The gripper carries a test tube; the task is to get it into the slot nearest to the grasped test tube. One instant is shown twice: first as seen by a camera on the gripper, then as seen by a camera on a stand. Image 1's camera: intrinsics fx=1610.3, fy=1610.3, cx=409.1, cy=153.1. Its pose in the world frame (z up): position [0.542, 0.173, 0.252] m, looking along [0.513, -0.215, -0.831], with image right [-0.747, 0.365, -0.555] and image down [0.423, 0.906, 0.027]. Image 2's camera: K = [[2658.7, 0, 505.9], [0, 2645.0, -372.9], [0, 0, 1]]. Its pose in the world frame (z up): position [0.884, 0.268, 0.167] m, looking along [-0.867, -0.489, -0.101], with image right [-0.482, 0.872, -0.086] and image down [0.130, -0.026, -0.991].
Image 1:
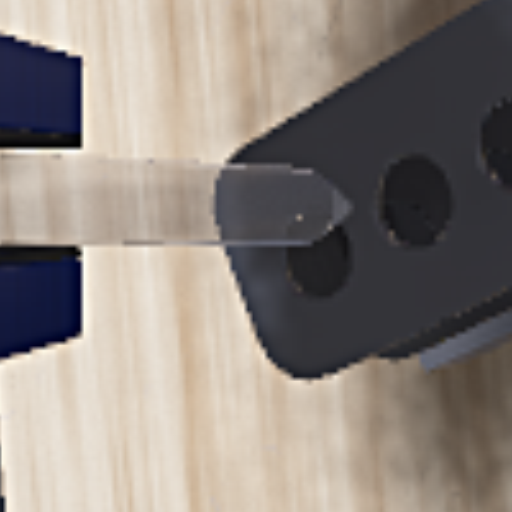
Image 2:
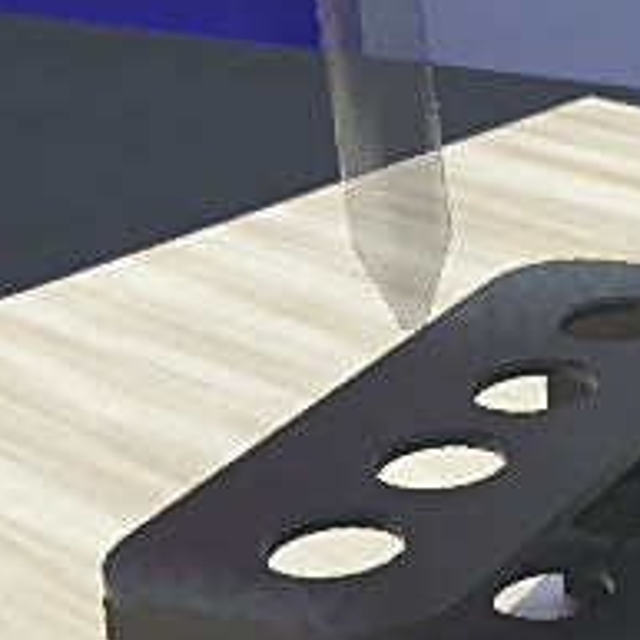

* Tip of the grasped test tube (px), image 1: (343, 207)
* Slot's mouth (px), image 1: (411, 201)
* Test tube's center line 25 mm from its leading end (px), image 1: (225, 204)
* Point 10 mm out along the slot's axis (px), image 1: (371, 205)
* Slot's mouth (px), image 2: (440, 457)
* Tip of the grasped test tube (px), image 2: (413, 326)
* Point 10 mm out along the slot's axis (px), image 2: (432, 362)
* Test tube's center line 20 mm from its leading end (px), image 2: (387, 131)
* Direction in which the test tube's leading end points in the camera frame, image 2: [0.13, 0.99, 0.05]
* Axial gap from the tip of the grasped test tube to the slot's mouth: 0.0144 m
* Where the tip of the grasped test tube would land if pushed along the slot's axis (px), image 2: (426, 463)
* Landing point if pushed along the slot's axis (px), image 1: (401, 202)
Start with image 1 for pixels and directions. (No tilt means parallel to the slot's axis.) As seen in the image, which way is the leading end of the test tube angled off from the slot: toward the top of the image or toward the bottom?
bottom
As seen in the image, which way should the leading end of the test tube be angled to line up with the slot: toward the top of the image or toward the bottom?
top
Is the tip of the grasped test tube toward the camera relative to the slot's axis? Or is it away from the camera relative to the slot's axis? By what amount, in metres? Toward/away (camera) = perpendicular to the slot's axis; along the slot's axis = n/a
0.0018 m away
